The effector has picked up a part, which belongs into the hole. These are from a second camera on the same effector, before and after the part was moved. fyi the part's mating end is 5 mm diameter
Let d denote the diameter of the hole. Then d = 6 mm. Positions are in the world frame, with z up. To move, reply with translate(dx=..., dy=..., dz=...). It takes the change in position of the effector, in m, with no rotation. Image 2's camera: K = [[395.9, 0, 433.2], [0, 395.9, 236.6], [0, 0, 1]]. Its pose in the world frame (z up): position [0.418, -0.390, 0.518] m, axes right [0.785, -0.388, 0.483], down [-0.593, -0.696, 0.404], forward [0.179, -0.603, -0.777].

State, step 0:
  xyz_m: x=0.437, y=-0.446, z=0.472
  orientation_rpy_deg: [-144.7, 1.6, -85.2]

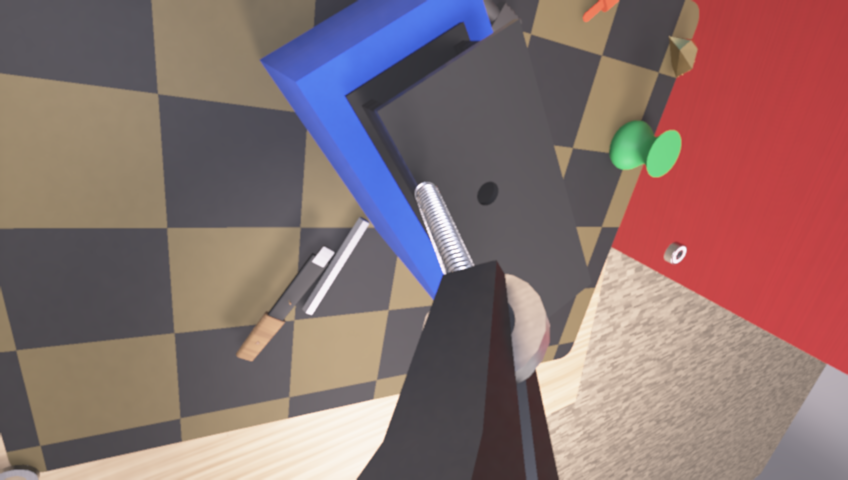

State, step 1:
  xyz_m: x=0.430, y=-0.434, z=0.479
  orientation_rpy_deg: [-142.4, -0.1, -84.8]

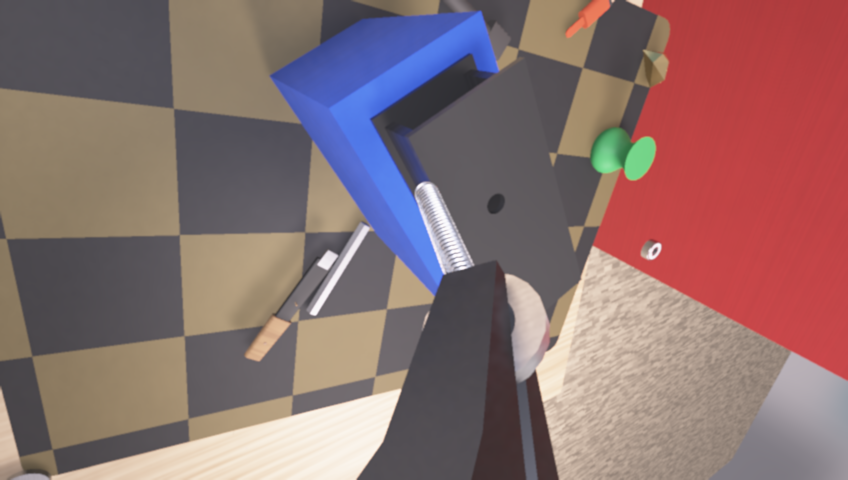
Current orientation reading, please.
[-142.4, -0.1, -84.8]

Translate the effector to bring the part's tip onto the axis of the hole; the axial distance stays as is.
translate(dx=0.019, dy=-0.022, dz=0.000)
